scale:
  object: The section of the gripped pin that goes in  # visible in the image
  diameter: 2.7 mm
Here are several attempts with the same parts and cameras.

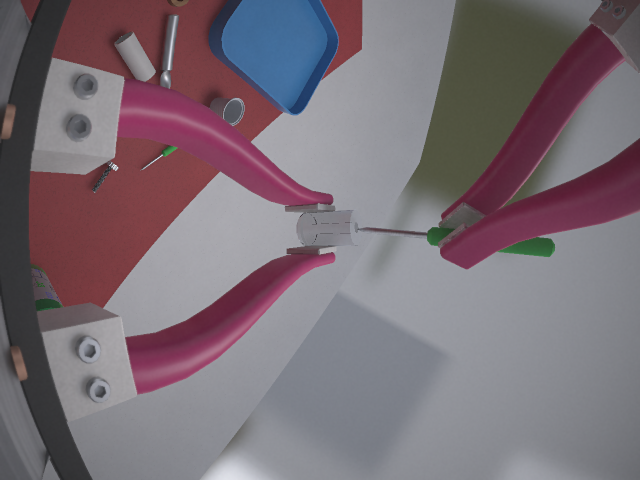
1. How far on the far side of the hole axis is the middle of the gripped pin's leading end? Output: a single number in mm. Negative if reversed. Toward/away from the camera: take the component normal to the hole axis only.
+1
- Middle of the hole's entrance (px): [356, 227]
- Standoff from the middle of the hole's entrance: 0 mm

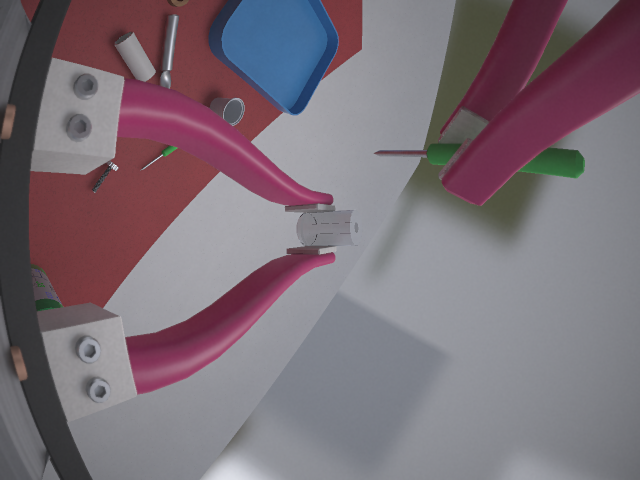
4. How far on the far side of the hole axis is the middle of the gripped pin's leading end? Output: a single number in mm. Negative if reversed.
+6
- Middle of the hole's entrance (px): [356, 227]
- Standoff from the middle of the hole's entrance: 9 mm

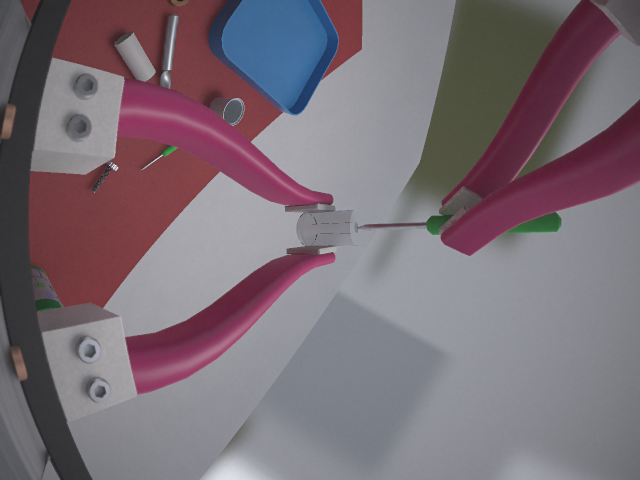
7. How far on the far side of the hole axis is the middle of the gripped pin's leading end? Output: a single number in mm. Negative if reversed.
0
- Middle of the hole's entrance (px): [356, 227]
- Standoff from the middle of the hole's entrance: 0 mm

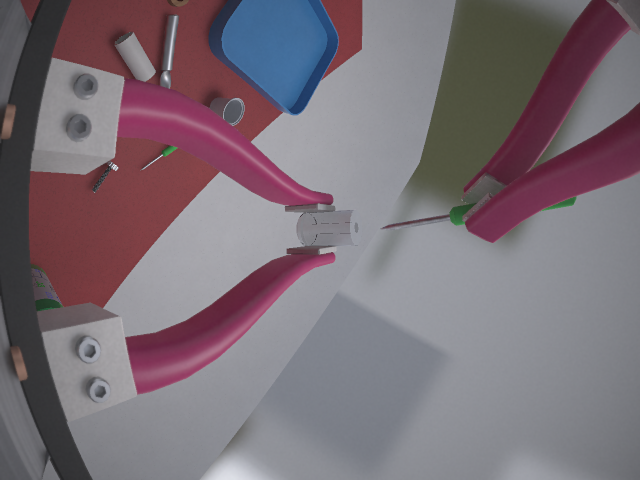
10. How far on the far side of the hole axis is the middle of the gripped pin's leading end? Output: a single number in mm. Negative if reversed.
+3
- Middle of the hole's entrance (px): [356, 227]
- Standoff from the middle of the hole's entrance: 10 mm

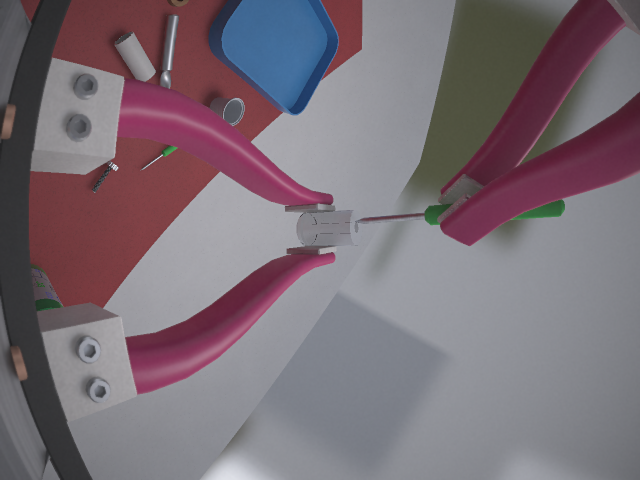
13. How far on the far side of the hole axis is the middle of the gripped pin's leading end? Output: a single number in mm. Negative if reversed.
-2
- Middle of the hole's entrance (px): [356, 227]
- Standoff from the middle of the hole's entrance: 0 mm

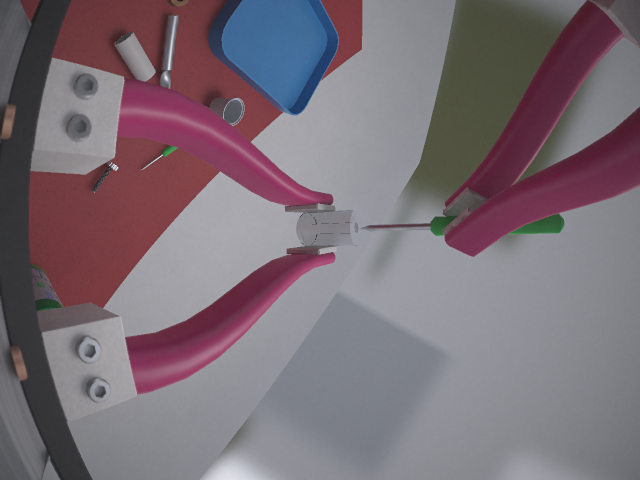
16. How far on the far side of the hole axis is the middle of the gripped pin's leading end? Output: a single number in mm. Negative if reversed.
+1
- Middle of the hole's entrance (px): [356, 227]
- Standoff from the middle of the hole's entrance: 2 mm

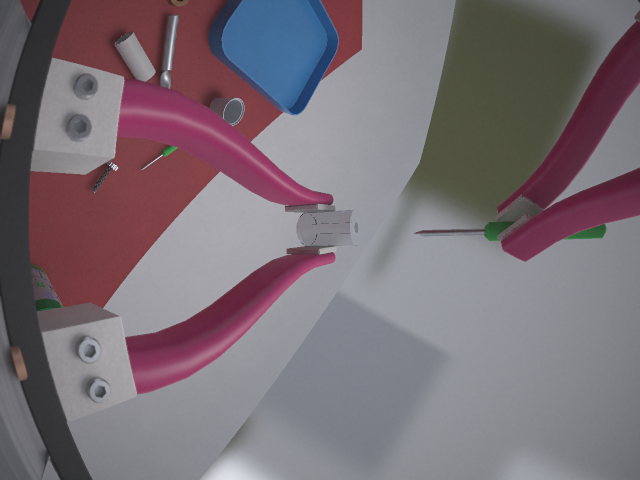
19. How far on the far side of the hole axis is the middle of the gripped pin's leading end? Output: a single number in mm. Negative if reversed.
+5
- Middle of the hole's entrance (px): [356, 227]
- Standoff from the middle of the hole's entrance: 24 mm
